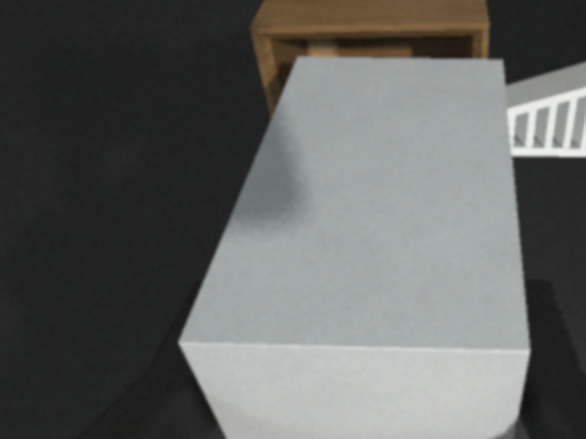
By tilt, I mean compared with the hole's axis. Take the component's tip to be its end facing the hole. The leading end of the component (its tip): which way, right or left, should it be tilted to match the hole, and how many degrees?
Left, 2°

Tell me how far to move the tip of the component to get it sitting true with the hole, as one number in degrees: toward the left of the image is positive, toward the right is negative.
2°

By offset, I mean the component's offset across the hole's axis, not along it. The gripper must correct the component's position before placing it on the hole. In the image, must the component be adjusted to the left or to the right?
To the left

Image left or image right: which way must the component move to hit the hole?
Image left

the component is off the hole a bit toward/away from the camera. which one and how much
toward, 1.2 mm

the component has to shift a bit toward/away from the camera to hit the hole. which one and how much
away, 1.2 mm

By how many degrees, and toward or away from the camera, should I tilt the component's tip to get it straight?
2 degrees, away from the camera.

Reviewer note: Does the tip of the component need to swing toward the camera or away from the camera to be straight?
The tip needs to swing 2° away from the camera.
